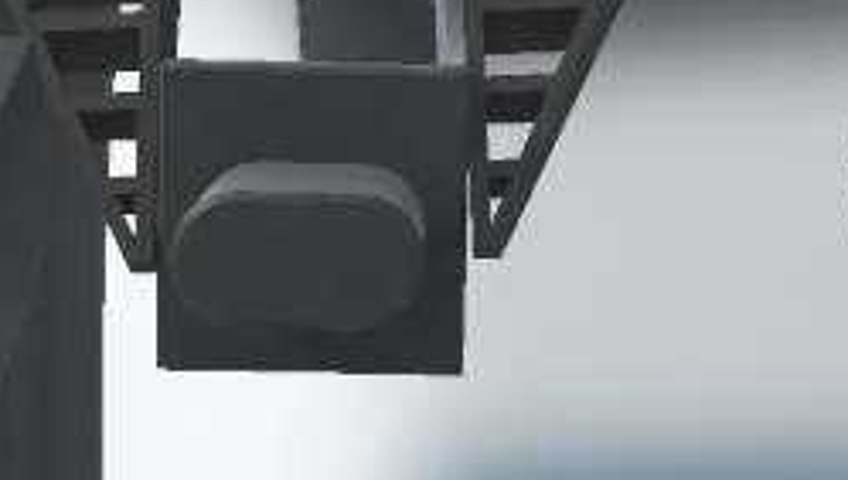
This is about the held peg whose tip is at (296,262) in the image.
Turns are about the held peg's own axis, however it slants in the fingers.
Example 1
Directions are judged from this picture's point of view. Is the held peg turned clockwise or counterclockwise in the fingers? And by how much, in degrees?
Clockwise, 4.2 deg

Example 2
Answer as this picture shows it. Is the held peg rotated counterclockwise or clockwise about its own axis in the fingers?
Clockwise

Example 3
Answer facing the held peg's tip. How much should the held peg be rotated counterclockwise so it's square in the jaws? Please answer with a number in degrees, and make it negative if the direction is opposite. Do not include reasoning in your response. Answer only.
4.2
